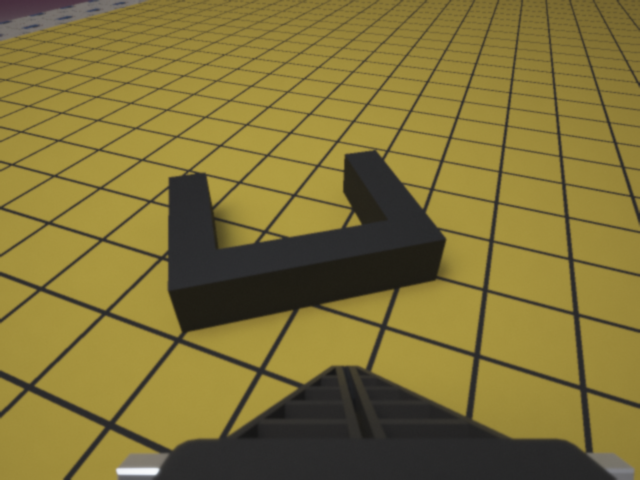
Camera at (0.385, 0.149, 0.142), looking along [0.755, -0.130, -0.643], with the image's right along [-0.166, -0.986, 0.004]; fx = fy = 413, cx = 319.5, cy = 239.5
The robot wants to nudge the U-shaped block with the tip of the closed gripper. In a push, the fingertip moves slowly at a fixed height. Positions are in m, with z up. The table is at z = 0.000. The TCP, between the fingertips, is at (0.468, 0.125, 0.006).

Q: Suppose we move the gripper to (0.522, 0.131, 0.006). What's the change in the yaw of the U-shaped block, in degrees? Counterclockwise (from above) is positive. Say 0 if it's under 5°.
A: 0

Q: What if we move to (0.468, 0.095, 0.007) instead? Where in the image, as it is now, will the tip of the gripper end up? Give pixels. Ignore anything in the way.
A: (422, 359)

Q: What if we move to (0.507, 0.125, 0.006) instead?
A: (326, 294)

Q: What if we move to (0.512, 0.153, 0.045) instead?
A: (253, 226)

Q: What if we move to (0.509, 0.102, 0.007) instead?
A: (375, 284)

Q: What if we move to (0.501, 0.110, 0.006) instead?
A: (362, 302)

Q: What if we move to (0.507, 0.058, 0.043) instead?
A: (490, 213)
